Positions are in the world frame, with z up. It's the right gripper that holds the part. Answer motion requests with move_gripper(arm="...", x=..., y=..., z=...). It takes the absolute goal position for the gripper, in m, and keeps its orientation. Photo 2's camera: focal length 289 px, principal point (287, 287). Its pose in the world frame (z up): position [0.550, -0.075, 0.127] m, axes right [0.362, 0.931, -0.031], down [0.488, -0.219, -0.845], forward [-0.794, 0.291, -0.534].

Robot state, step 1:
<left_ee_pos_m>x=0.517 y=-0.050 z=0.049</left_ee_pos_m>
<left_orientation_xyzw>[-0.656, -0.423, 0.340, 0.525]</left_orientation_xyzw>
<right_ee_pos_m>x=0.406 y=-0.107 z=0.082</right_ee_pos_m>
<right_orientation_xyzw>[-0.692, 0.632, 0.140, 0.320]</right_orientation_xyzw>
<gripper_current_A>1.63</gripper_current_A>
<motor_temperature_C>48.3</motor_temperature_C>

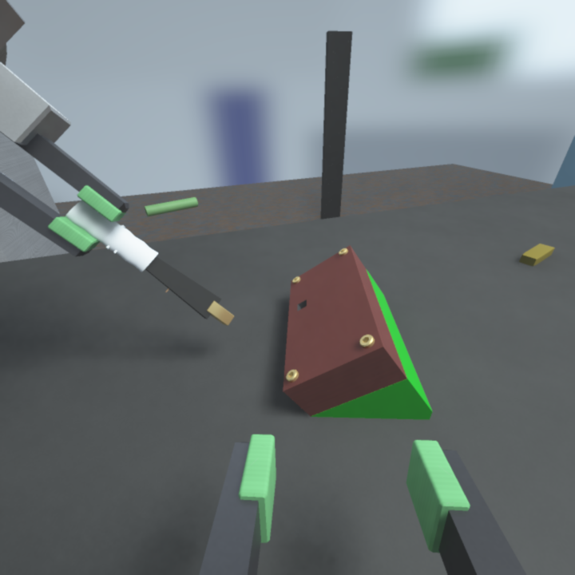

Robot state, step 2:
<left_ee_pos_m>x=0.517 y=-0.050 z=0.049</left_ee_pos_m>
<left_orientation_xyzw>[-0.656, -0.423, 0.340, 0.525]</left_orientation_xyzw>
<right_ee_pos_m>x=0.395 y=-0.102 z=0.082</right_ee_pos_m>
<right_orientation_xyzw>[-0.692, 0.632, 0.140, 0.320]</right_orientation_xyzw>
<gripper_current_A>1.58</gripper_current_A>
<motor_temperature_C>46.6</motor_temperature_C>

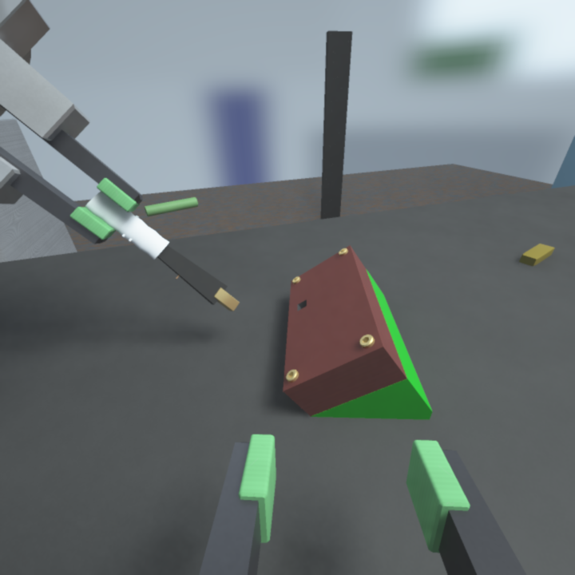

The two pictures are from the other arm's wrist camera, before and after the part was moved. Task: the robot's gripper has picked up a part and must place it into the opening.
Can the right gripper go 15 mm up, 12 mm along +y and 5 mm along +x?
move_gripper(arm="right", x=0.400, y=-0.090, z=0.097)
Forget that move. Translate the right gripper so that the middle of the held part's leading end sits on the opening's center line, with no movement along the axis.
move_gripper(arm="right", x=0.399, y=-0.076, z=0.099)
